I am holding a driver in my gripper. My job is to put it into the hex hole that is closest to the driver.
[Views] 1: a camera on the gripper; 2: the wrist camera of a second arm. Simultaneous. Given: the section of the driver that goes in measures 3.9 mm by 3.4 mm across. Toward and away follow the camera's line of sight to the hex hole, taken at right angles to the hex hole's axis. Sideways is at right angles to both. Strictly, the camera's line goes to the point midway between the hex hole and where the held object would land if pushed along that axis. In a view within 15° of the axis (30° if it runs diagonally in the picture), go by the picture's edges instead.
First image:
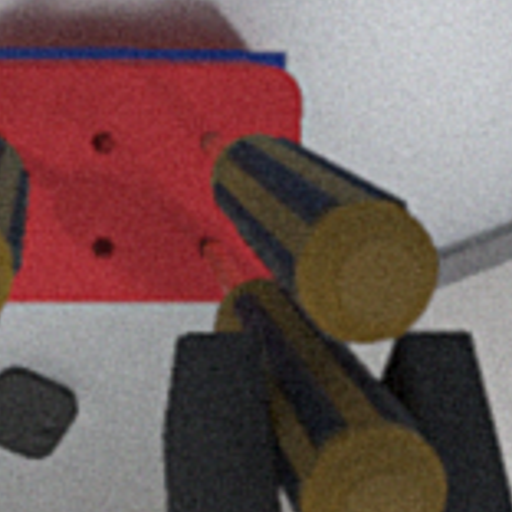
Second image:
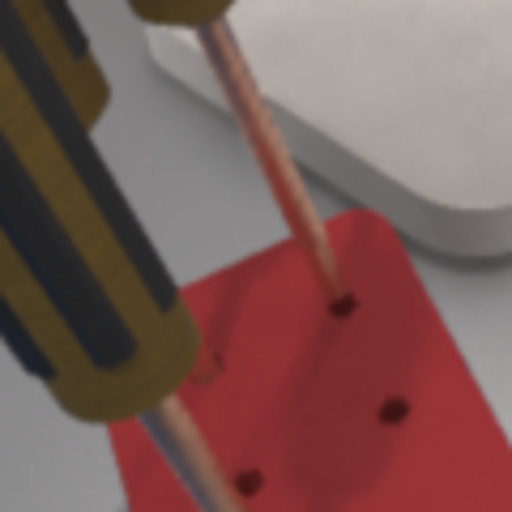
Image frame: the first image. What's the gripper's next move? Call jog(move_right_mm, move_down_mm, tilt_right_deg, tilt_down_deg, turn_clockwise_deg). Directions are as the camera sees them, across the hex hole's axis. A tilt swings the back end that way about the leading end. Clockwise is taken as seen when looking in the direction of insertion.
jog(0.0, 0.1, 0, 0, 0)
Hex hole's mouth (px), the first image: (209, 247)
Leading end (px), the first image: (211, 250)
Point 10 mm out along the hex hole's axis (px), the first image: (217, 259)
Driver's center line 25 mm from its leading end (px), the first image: (233, 282)
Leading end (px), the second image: (335, 291)
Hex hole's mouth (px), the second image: (342, 304)
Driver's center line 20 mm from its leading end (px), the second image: (285, 185)
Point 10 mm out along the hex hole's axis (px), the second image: (319, 254)
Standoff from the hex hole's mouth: 3 mm
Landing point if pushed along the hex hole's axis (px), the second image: (341, 305)
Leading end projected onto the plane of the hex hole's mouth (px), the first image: (209, 247)
